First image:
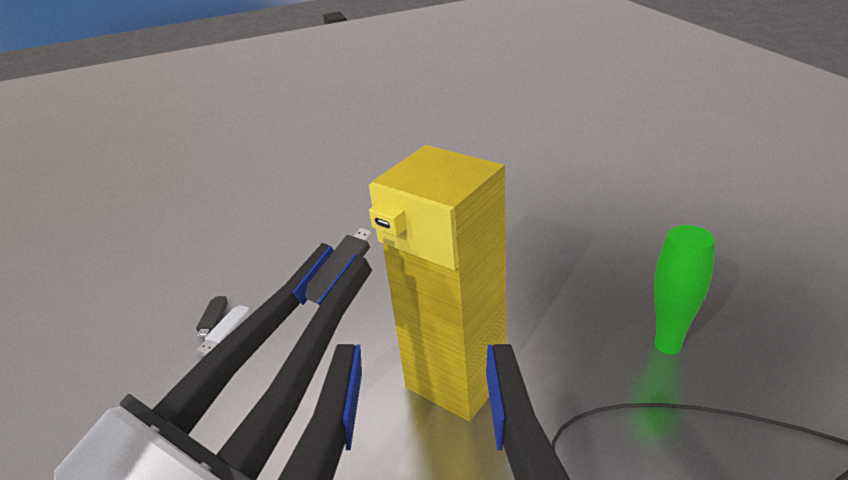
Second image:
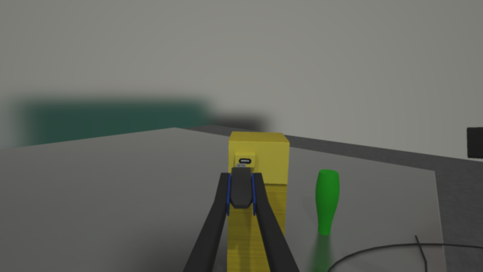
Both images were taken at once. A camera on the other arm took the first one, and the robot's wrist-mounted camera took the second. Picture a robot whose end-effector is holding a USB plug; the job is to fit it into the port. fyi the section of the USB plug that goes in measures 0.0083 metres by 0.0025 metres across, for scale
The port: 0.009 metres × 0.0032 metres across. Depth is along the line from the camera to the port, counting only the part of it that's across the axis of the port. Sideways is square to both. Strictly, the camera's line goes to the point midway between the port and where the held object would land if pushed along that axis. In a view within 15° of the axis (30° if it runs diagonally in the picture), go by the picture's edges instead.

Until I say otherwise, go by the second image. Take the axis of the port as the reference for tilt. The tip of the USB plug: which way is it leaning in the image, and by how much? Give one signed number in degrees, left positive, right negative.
3°

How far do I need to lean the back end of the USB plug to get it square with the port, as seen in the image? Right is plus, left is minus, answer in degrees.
-3°

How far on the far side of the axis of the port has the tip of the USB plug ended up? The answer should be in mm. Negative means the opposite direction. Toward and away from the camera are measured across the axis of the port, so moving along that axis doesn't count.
0

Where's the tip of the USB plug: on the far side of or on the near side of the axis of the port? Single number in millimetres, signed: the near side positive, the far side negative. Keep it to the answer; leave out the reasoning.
0

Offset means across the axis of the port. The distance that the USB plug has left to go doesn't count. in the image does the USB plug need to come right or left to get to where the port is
right

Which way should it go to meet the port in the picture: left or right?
Right

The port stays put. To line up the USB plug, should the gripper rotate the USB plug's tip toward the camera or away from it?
Rotate the tip 17° away from the camera.

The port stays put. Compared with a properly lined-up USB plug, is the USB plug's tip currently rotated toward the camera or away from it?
The tip is rotated 17° toward the camera.

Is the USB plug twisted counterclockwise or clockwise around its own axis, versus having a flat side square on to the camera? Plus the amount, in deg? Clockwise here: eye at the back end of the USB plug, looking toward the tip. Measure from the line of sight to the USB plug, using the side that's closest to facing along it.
0°
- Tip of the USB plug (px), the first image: [366, 230]
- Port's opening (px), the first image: [382, 223]
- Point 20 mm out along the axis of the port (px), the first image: [356, 242]
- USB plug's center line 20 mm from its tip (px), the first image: [343, 259]
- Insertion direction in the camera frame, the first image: [0.59, -0.51, 0.62]
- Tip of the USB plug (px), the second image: [241, 164]
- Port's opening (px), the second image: [245, 161]
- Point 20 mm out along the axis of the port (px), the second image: [244, 168]
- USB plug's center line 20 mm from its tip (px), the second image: [241, 180]
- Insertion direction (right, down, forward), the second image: [0.03, -0.16, 0.99]
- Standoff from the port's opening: 9 mm
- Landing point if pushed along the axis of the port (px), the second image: [241, 161]
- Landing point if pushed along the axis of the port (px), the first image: [378, 221]
